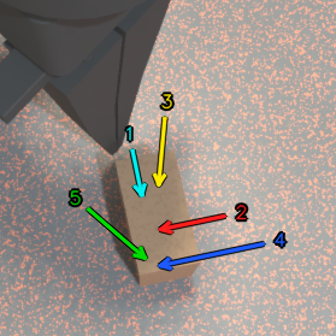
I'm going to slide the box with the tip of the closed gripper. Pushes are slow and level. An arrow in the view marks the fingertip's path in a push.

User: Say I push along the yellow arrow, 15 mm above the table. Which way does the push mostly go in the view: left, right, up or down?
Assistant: down

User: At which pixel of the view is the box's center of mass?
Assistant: [155, 222]

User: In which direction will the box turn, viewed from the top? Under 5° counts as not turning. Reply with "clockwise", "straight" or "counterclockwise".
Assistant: straight
